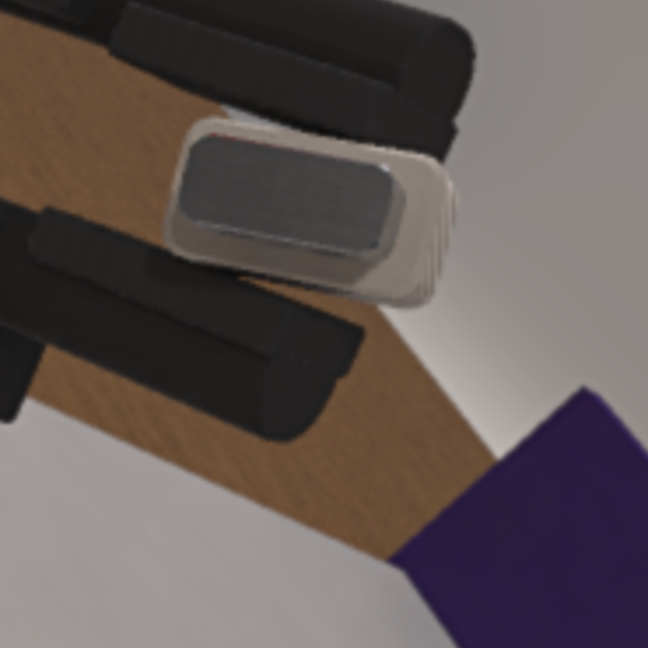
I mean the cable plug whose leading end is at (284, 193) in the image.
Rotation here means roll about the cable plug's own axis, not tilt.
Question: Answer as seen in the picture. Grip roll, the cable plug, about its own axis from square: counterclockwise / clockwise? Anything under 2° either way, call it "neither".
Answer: counterclockwise
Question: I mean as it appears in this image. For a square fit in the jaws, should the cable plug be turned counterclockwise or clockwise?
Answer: clockwise
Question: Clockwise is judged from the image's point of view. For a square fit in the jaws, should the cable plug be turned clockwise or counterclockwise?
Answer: clockwise
